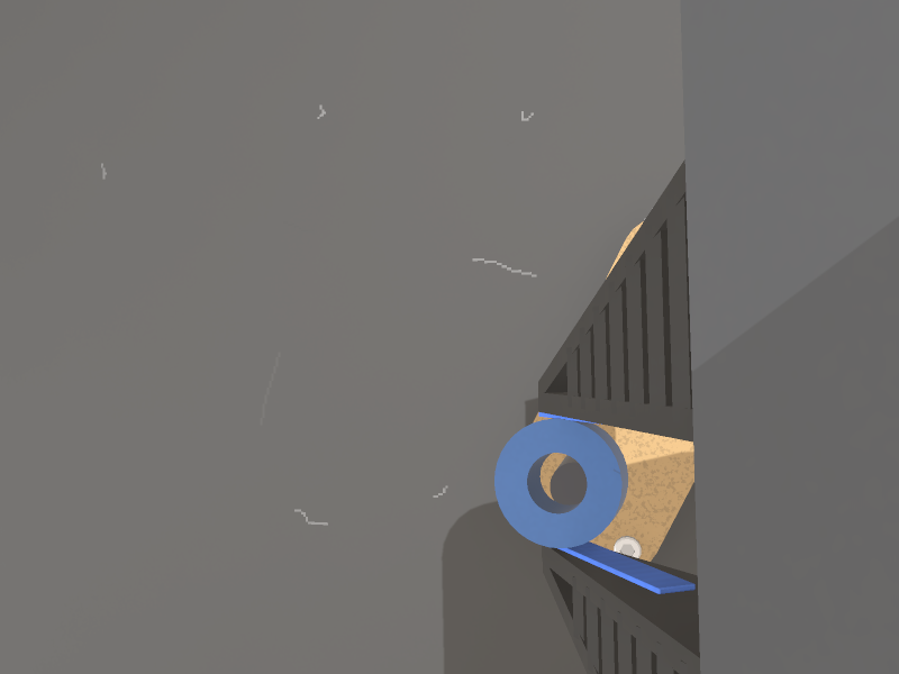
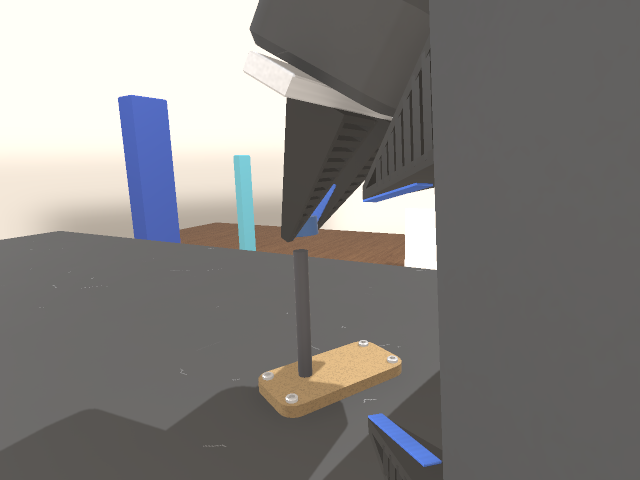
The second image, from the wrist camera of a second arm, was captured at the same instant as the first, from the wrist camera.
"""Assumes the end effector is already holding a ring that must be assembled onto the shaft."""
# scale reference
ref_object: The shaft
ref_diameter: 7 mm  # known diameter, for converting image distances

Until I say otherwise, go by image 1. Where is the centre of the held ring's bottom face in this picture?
[567, 476]
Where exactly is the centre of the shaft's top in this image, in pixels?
[574, 487]
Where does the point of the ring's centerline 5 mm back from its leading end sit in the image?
[561, 480]
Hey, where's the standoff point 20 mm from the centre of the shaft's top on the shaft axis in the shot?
[562, 512]
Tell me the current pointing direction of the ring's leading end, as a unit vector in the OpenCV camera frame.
[0.30, 0.07, 0.95]
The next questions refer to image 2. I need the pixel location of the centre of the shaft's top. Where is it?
[300, 250]
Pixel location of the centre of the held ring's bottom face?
[301, 235]
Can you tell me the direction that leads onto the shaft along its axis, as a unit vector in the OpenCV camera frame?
[0.03, 0.98, 0.19]
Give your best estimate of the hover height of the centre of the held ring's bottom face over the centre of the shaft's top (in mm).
6.9 mm
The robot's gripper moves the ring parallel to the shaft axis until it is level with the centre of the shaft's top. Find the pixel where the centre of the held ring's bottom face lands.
[302, 249]
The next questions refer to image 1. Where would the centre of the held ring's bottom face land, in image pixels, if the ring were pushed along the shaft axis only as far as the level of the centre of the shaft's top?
[571, 470]
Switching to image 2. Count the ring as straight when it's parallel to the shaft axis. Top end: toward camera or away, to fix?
toward
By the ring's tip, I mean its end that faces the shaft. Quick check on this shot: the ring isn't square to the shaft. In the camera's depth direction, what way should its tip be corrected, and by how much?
Away from the camera, 4°
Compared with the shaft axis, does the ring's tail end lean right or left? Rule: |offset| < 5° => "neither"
neither
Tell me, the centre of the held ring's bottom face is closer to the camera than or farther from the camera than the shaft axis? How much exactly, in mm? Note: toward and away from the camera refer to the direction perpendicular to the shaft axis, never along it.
farther, 2.2 mm
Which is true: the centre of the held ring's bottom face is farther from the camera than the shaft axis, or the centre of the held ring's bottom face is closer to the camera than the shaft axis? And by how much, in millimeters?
farther, 2.2 mm
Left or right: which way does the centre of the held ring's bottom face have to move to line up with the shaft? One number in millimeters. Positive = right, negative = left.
-0.9
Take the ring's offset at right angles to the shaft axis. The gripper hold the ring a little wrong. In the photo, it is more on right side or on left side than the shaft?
Right side
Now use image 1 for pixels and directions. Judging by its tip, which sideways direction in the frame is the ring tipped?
Right
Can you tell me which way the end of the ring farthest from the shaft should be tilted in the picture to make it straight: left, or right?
Right
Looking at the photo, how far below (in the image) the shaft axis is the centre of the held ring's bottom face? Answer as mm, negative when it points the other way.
-2.4
